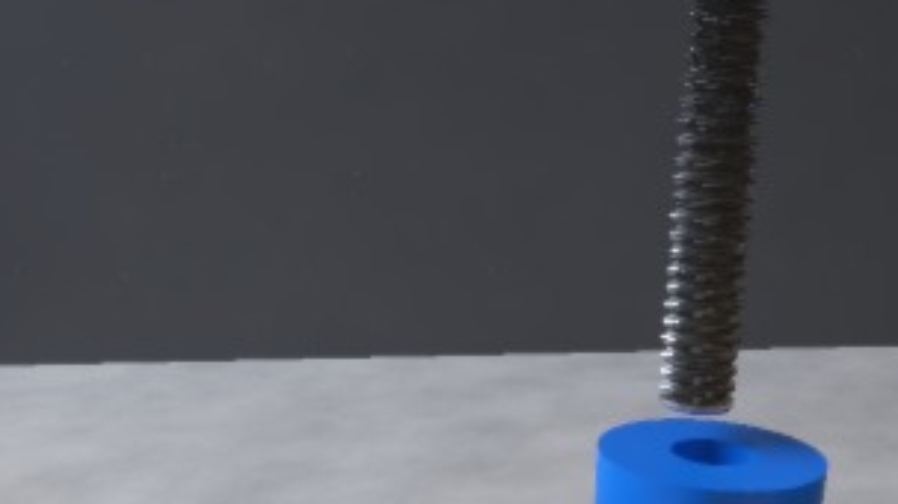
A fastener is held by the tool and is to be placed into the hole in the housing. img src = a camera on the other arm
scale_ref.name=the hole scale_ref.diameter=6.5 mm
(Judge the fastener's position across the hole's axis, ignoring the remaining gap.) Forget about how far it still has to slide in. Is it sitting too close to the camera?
No
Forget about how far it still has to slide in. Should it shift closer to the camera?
Yes
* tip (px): [695, 405]
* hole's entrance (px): [713, 451]
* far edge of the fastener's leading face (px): [697, 395]
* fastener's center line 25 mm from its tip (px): [729, 25]
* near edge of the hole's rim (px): [712, 465]
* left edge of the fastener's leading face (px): [658, 401]
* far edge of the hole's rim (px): [714, 439]
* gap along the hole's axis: 2.4 mm
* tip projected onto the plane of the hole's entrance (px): [693, 435]
